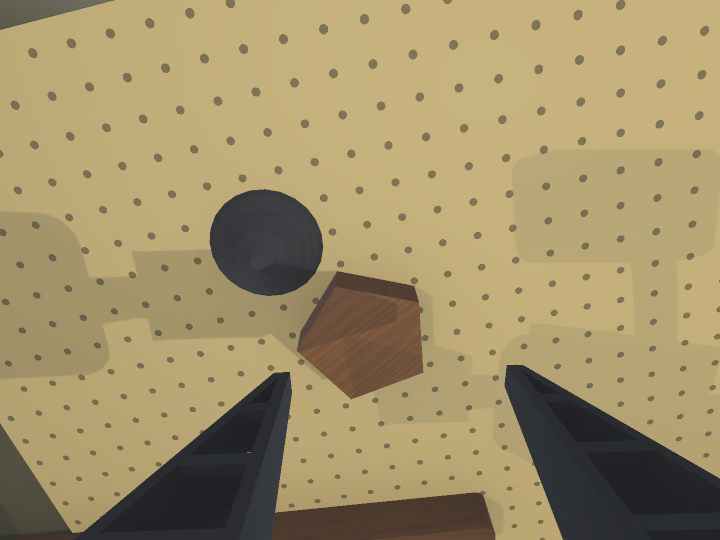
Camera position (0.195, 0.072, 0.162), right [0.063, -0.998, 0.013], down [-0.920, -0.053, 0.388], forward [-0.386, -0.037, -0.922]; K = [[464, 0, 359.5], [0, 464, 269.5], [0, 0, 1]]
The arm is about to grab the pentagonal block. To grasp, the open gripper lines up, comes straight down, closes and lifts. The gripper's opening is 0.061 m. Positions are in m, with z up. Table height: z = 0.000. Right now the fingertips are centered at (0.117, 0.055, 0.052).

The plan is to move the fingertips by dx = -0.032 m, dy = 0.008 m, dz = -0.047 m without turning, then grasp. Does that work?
No
